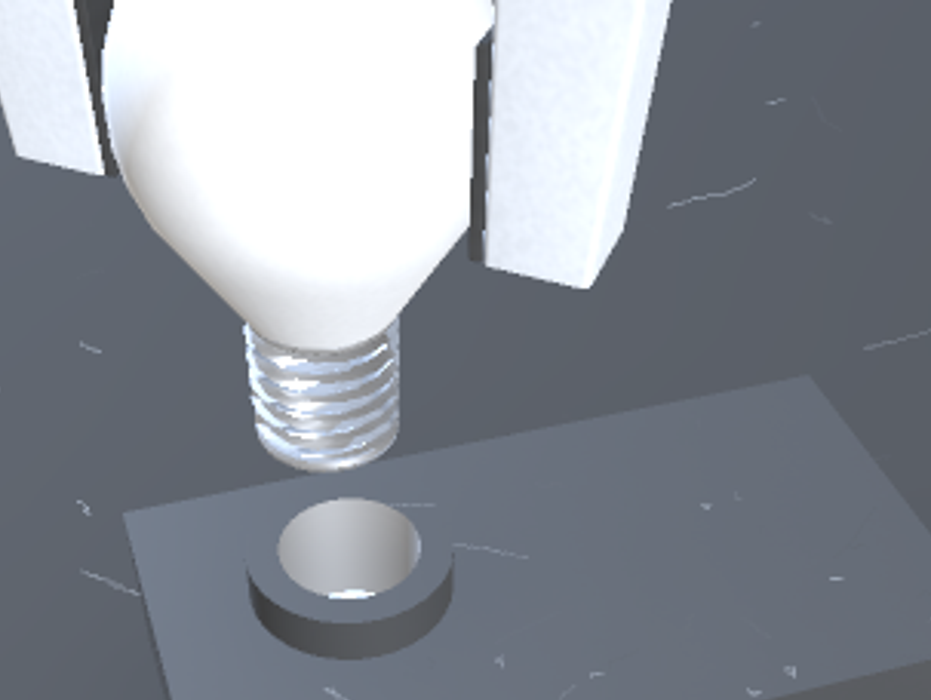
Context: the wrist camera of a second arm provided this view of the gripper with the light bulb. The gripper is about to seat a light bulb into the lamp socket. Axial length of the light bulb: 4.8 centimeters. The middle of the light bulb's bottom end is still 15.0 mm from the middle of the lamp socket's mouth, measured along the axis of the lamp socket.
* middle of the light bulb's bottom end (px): (327, 428)
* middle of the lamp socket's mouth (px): (349, 546)
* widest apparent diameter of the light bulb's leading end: 140 px
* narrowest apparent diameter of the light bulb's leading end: 89 px
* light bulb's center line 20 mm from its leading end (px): (316, 239)
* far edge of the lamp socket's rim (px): (346, 498)
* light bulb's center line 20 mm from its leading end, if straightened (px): (316, 241)
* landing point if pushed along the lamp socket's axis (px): (334, 543)
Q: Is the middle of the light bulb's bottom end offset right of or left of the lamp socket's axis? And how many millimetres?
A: 1.5 mm left
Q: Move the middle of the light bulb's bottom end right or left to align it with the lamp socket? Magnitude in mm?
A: 1.5 mm right
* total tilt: 1°
